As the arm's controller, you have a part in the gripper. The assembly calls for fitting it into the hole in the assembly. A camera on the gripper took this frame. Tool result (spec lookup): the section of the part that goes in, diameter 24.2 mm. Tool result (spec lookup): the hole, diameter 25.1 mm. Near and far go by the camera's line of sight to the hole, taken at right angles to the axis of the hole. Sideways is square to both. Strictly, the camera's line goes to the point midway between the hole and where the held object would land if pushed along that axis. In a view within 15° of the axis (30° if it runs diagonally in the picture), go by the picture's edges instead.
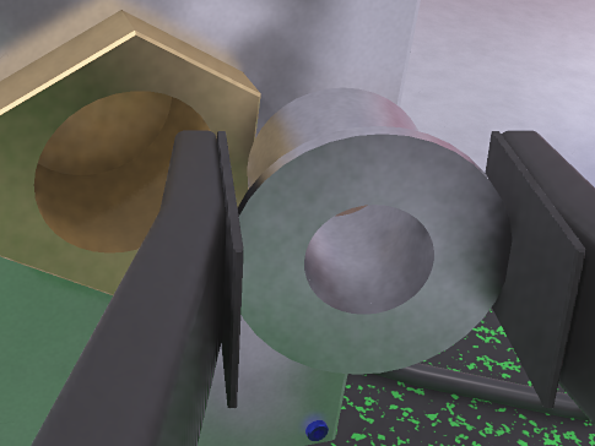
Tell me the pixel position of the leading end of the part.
[336, 169]
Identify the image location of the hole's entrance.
[127, 175]
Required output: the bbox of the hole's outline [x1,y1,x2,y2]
[34, 91, 216, 252]
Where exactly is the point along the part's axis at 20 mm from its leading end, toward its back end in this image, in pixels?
[365, 250]
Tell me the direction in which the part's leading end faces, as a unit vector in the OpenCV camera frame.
[0.00, -0.40, 0.92]
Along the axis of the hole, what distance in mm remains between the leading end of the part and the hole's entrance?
5.3 mm
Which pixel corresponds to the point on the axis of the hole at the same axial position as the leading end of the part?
[138, 196]
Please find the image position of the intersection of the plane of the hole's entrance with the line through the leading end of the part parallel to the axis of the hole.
[319, 149]
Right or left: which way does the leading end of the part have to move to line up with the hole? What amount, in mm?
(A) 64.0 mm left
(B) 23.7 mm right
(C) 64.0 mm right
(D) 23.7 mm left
D
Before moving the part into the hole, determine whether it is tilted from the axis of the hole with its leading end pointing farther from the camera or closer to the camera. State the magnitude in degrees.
farther, 12°
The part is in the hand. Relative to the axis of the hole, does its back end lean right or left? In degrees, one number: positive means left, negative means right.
12
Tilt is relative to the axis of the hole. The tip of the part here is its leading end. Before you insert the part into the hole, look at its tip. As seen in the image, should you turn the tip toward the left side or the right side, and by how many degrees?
The left side, 12 degrees
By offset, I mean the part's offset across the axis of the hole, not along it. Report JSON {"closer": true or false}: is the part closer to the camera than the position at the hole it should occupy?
{"closer": false}
